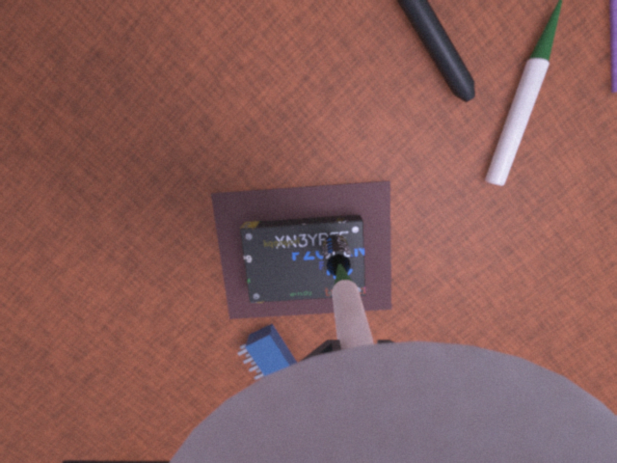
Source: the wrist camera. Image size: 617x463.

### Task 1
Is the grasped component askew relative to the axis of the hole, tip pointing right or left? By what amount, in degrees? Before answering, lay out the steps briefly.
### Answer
Tip at [339, 266]
50 mm back along its center line: [348, 309]
If it were straight, that would be at [347, 309]
The difference has a component of 0.8 px right
At about 2.47 px/mm, that's 0.8 / 2.47 = 0.3 mm
Its rear end leans asin(0.3 / 50) = 0° that way
Answer: 0 degrees
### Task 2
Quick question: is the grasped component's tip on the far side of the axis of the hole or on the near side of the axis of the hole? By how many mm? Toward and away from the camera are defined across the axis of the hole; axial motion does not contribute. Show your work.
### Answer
Tip at [339, 266], hole at [338, 265]
Gap along the axis ≈ 4.2 mm
Pushed straight in, it lands at [339, 263]
Its miss has a component of 1.6 px to the near side
Scale that way ≈ 1.7 px/mm
Offset = 1.6 / 1.7 = 0.9 mm
Answer: 0.9 mm to the near side
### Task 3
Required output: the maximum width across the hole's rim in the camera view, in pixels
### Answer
24
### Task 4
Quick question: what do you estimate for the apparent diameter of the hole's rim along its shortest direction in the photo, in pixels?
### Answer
23
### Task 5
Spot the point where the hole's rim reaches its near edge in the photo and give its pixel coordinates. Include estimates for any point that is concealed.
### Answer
[336, 253]
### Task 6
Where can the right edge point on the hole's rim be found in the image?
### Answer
[350, 263]
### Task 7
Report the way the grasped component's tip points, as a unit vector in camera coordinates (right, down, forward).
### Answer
[0.00, -0.27, 0.96]
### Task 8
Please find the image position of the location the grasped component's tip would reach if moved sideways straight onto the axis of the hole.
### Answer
[339, 268]
